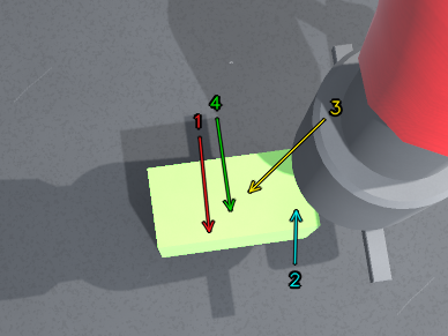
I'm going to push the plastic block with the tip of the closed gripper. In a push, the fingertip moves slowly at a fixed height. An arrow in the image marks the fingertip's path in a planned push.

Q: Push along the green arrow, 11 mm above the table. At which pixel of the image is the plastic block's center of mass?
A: (231, 205)

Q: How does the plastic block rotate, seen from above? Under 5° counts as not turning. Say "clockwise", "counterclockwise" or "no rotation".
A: no rotation
